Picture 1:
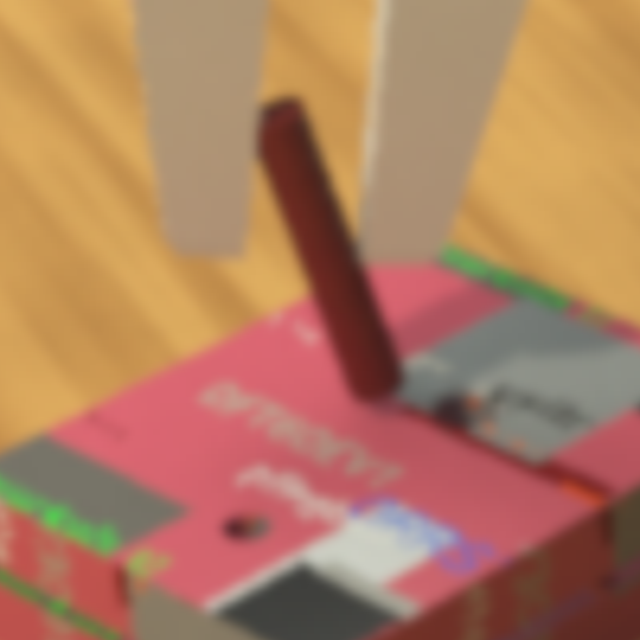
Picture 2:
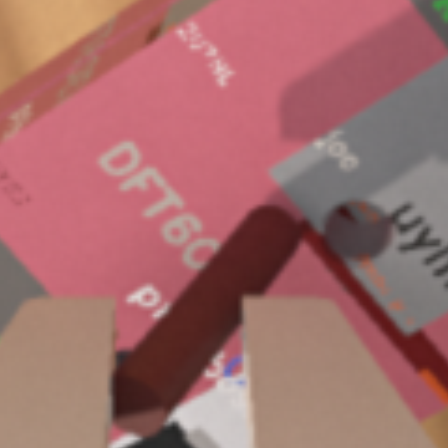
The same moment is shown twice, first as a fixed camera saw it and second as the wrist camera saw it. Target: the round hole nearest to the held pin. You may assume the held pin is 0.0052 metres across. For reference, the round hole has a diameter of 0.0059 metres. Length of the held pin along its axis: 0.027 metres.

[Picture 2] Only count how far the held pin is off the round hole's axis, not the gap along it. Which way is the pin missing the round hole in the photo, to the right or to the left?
It's missing it to the left.
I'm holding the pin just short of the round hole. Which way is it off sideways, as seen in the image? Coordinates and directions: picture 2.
Left.
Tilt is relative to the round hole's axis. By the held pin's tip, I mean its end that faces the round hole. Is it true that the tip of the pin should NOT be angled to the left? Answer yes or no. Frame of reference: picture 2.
no
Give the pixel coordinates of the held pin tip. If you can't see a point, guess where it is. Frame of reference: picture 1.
[378, 385]
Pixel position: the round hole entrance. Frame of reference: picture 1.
[465, 407]
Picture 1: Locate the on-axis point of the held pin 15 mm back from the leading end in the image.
[321, 237]
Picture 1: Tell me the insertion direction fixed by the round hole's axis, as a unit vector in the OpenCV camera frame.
[0.04, 0.90, 0.42]
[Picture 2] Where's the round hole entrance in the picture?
[359, 234]
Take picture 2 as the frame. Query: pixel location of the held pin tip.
[272, 232]
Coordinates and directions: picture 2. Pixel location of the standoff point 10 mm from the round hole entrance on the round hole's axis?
[351, 298]
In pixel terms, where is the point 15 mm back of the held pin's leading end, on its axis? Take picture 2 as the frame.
[200, 321]
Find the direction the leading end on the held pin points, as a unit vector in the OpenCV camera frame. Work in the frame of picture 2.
[0.41, -0.25, 0.88]
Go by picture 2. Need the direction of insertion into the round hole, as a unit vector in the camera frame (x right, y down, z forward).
[0.15, -0.29, 0.95]
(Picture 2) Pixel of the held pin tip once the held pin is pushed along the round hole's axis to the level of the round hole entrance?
[275, 218]
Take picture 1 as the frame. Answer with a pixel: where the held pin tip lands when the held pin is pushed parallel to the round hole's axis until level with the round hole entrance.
[379, 408]
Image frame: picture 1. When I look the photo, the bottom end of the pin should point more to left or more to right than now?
left
